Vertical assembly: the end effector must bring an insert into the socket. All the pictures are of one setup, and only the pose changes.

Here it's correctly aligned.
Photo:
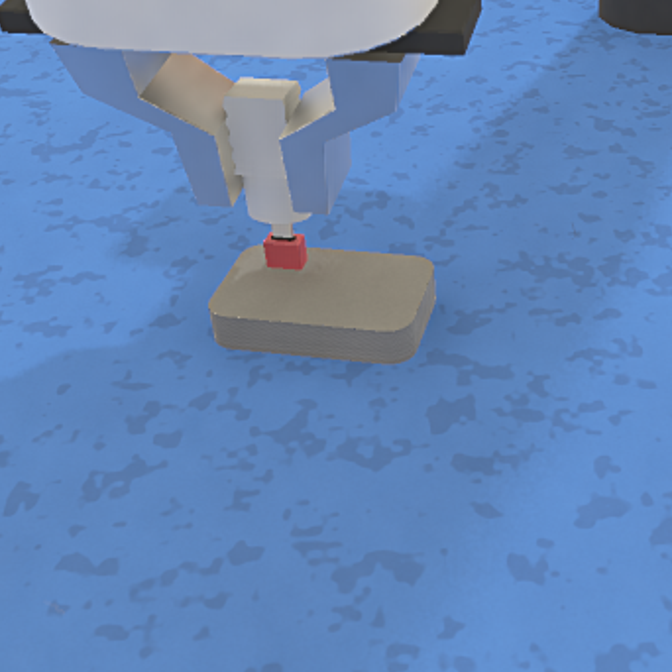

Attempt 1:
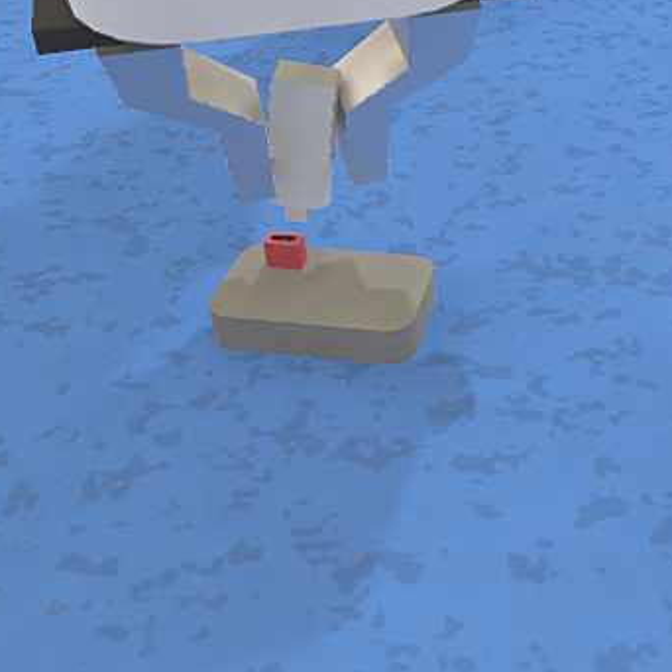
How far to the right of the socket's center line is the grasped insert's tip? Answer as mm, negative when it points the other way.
3.9
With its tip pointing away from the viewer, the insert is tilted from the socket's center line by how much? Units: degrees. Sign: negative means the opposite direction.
3
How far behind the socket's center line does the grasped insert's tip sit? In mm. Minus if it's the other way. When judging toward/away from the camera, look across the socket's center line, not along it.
0.5
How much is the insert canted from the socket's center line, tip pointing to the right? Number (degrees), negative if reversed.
-10
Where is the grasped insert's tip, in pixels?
[296, 219]
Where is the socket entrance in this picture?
[283, 237]
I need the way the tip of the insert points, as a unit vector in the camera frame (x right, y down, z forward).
[-0.16, 0.80, 0.58]
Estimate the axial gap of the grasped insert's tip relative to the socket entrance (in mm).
4.5
